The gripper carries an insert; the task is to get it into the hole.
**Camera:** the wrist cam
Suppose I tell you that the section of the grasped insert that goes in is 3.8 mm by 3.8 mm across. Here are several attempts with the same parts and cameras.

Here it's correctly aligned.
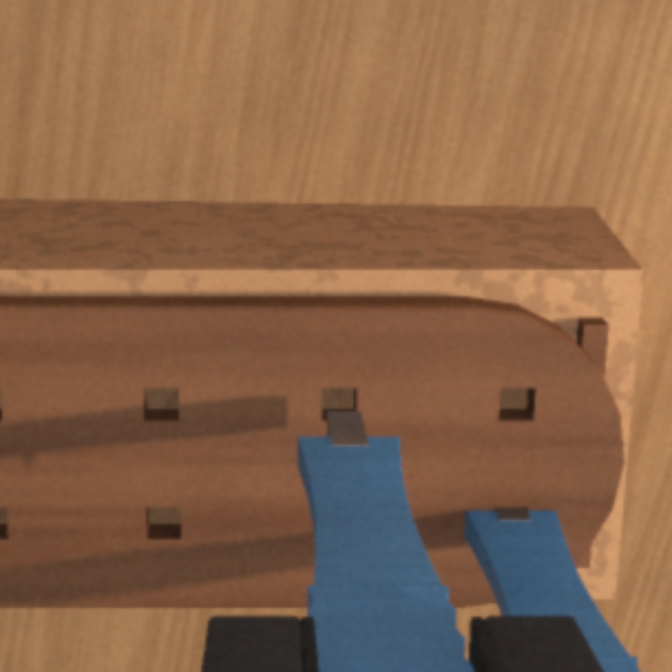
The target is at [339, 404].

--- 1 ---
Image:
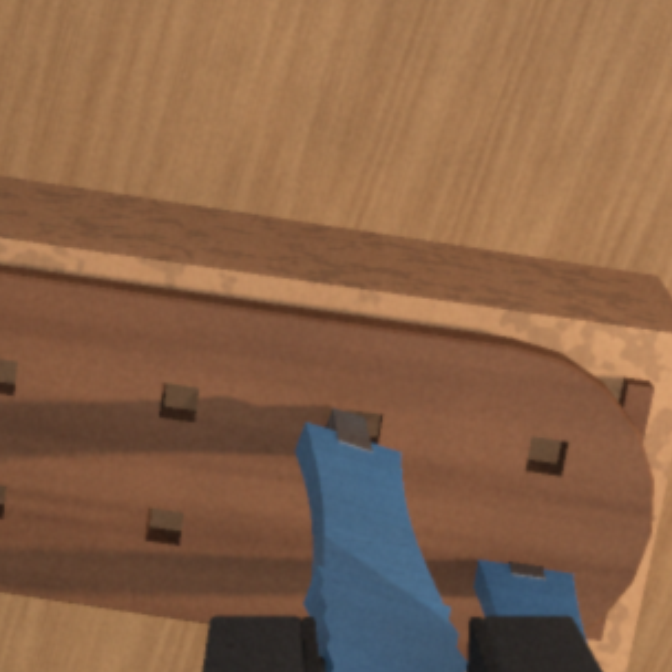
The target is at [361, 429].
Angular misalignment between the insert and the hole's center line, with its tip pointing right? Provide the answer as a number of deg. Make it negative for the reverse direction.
-5
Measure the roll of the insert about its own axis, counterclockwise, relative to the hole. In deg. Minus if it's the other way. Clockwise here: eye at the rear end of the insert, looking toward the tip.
-11
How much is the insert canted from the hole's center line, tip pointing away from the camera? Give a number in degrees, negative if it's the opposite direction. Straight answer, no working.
-3
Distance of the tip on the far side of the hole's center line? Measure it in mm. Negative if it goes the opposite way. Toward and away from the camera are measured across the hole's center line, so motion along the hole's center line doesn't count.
0
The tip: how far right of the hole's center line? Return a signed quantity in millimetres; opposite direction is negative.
-2
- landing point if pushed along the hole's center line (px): [343, 426]

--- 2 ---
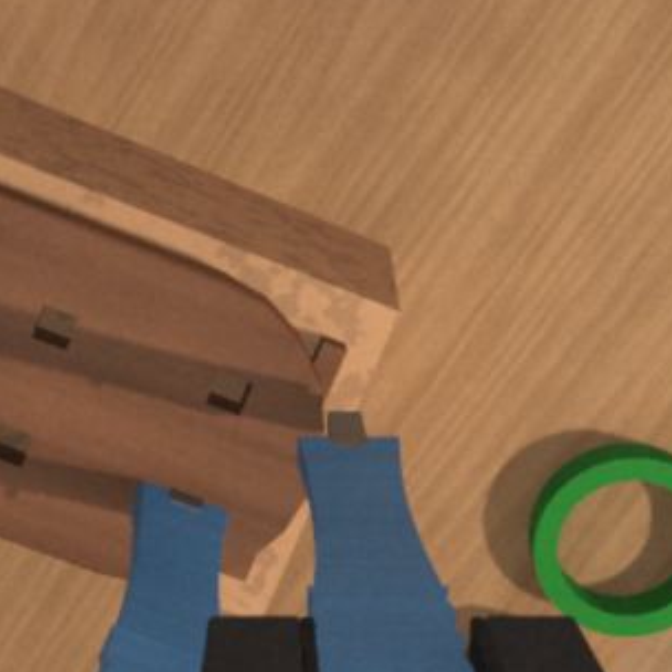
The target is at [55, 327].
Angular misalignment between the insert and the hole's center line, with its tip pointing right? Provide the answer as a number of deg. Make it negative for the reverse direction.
0
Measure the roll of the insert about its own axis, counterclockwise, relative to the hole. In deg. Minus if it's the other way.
22
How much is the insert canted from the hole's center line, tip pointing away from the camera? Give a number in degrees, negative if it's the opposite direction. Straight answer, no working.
0
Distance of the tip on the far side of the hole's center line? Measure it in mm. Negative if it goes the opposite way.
8
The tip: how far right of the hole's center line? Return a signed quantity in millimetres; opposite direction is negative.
33
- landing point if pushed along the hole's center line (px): [342, 421]
